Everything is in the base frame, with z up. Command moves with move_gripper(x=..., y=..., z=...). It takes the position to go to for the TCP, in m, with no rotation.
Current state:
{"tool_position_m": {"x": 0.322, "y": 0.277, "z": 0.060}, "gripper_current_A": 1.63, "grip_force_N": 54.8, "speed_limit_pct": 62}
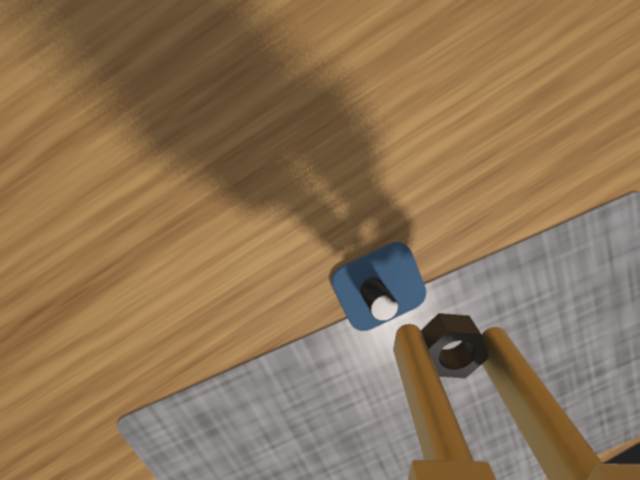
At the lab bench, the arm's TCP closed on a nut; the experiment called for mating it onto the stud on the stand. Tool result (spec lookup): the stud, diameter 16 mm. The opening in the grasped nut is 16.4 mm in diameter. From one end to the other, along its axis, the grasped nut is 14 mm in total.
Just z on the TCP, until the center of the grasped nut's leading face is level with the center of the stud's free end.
move_gripper(x=0.322, y=0.277, z=0.031)
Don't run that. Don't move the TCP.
move_gripper(x=0.322, y=0.277, z=0.060)
